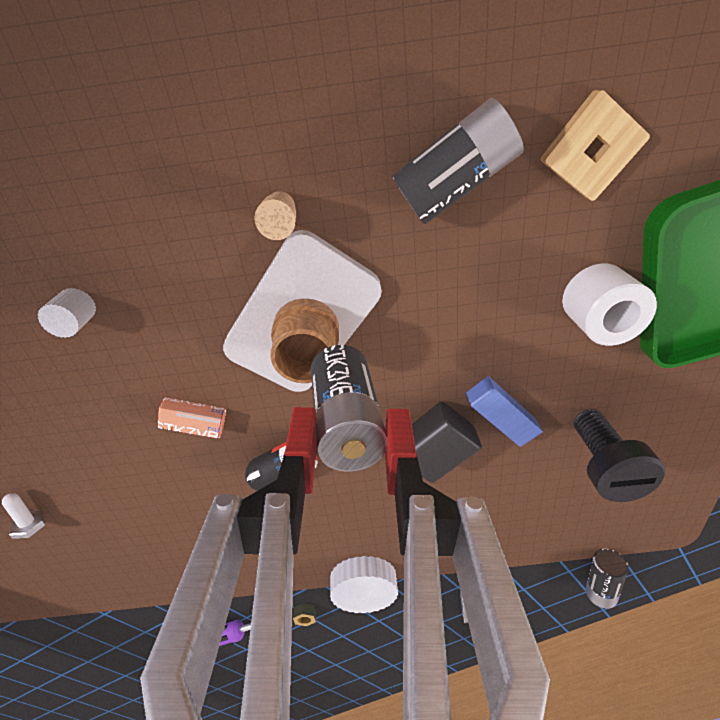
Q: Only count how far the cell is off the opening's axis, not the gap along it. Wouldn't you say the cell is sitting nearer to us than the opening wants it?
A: Yes

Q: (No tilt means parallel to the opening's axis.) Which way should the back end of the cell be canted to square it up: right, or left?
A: It should be canted left.

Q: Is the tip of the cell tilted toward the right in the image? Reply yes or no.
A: no

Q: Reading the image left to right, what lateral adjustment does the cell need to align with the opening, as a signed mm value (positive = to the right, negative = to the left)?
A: -17.3 mm

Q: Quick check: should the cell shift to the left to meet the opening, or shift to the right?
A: It should shift to the left.

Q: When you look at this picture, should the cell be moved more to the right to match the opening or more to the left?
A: left
